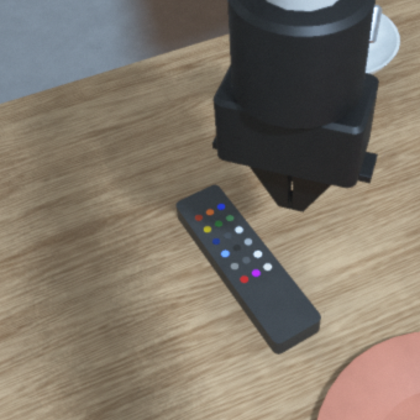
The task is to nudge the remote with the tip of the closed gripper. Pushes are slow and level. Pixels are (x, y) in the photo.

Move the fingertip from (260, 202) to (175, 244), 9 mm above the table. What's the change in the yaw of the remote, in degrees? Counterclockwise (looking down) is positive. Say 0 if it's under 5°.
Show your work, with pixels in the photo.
In the photo, it goes mostly left.
The center of mass is at (244, 263).
The push's line passes above the center of mass.
Pushing left, above the center of mass, turns it counterclockwise.
Answer: 38
